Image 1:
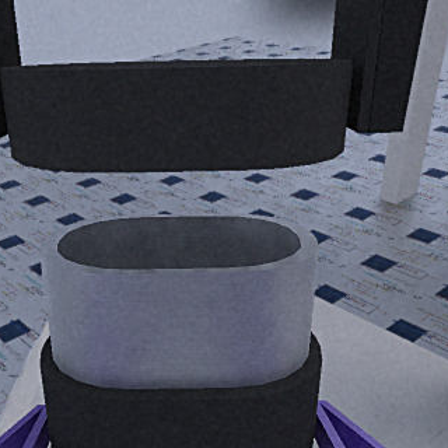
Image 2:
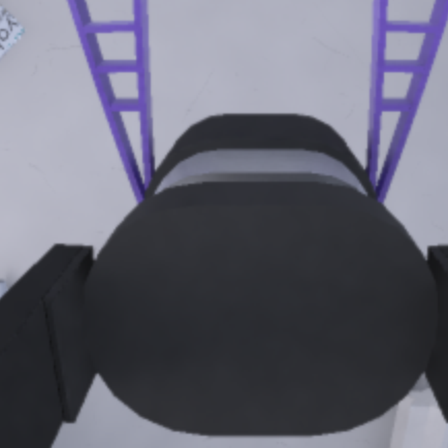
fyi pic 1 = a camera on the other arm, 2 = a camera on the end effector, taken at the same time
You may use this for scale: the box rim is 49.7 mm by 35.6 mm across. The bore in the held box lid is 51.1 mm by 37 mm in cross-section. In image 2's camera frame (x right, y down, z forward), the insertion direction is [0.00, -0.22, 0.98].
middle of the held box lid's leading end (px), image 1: (177,149)
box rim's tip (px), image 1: (178,239)
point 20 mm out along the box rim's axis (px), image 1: (176,123)
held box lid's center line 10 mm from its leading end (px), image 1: (176,85)
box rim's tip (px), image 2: (260,260)
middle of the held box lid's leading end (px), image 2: (260,295)
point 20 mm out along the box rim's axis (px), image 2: (260,306)
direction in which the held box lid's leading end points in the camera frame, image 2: [0.00, -0.22, 0.98]
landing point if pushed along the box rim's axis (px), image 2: (260,260)
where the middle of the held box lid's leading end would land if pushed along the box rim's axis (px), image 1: (178,239)
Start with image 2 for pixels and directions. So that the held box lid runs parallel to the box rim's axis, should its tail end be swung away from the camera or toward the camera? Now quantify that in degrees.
0.0°
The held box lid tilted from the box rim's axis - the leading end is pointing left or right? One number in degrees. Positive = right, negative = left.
0.0
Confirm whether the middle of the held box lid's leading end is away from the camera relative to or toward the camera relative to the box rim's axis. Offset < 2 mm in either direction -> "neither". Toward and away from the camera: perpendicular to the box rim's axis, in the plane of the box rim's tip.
neither
